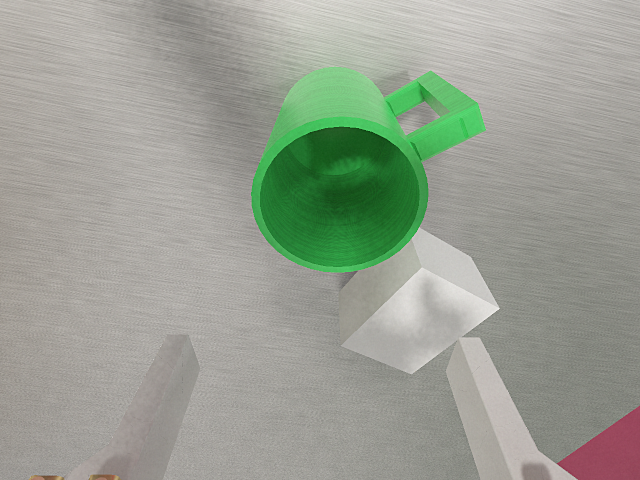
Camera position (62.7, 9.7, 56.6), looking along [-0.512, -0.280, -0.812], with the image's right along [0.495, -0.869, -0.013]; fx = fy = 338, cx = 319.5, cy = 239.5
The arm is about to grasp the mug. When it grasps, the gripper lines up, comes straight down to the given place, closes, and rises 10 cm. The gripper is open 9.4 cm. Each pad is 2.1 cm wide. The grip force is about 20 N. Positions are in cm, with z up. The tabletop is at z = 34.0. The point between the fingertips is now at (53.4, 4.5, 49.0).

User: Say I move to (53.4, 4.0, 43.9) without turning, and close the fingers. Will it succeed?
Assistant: No.
